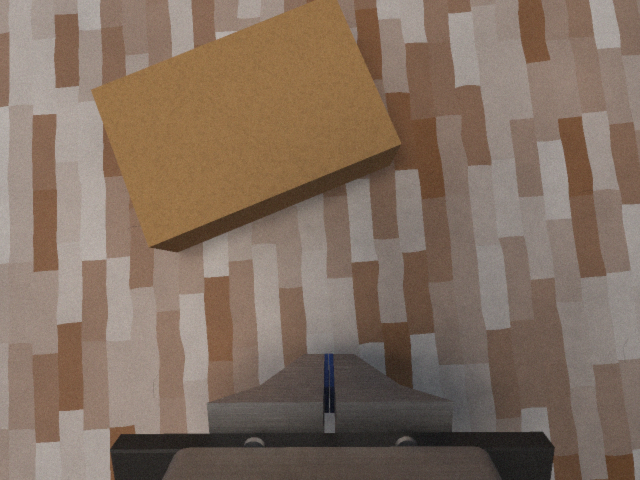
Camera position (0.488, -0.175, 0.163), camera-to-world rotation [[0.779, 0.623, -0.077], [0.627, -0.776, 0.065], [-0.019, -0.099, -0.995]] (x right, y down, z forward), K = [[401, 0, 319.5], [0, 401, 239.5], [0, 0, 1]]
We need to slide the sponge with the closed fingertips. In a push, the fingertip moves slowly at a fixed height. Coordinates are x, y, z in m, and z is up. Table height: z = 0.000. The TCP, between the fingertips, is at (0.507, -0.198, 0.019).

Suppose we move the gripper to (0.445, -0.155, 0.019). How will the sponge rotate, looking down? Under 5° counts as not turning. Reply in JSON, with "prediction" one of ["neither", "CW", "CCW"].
{"prediction": "neither"}

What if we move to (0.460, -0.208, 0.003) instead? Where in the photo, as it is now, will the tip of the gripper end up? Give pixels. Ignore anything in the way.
(219, 298)

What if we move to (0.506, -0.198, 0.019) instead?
(325, 362)

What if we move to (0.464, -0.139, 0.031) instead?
(338, 150)

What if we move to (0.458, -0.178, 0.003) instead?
(264, 238)
